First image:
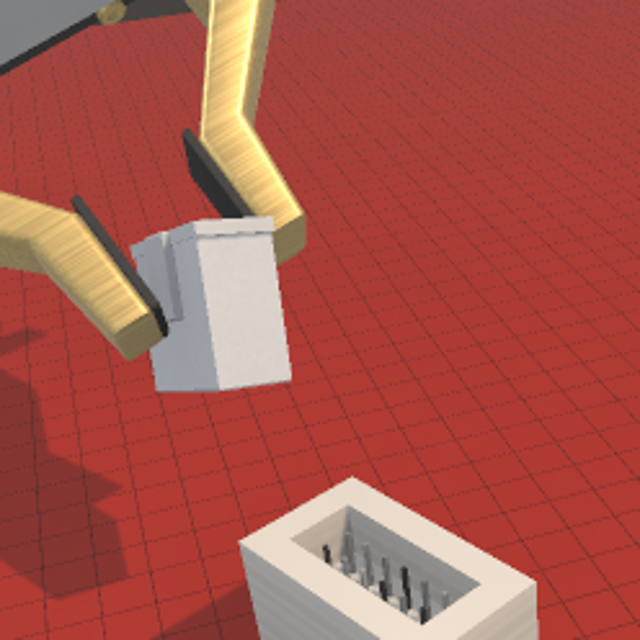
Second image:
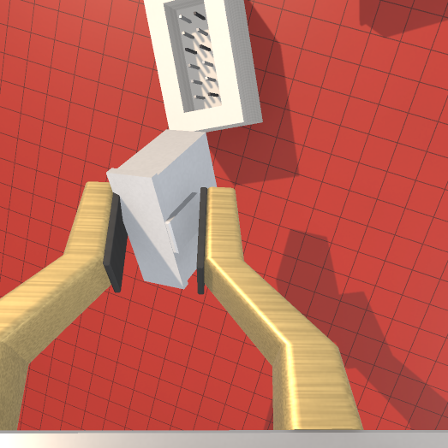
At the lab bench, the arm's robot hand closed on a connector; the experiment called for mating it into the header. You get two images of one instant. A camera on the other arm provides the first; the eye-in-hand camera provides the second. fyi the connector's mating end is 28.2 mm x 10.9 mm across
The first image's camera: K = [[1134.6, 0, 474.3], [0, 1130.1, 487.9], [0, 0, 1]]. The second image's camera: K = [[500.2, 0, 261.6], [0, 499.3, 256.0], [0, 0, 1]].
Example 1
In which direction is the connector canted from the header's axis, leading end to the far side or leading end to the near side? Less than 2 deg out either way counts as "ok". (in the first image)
Near side
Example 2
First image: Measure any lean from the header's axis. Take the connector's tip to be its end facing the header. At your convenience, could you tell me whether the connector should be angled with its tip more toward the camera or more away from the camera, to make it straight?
Away
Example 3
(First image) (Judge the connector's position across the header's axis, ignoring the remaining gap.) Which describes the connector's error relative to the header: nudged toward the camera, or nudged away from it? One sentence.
It's nudged away from the camera.
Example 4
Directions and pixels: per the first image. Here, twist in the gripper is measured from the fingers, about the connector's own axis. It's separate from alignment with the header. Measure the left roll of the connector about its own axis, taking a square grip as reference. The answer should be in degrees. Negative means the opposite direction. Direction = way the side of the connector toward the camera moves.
-13
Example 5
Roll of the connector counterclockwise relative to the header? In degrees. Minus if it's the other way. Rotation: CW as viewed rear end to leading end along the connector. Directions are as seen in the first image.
-10
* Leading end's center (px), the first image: [221, 387]
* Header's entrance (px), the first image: [382, 560]
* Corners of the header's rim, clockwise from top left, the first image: [289, 539], [348, 504], [481, 583], [421, 625]
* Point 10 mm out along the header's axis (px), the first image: [374, 504]
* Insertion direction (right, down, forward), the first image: [0.06, 0.81, 0.58]
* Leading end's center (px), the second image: [198, 182]
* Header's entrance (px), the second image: [192, 55]
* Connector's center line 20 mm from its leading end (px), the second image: [155, 226]
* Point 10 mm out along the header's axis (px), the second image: [179, 49]
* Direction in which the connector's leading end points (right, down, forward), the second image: [0.40, -0.60, 0.70]
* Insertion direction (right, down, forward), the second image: [0.22, -0.25, 0.94]
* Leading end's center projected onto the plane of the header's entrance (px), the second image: [218, 175]
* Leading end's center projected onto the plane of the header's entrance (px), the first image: [240, 478]
